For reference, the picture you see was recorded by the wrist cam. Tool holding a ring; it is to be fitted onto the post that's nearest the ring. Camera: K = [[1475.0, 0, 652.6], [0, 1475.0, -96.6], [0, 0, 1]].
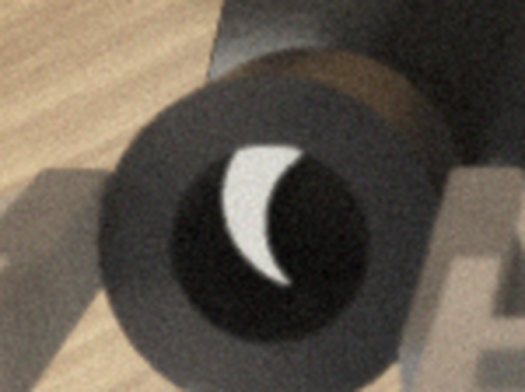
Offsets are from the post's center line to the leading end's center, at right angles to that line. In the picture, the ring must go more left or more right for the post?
More right
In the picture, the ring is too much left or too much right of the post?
Too much left
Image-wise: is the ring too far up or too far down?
Too far up
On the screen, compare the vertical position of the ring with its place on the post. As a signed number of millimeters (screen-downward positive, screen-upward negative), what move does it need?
+2.6 mm
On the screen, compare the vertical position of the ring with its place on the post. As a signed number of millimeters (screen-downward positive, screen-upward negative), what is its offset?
-2.6 mm
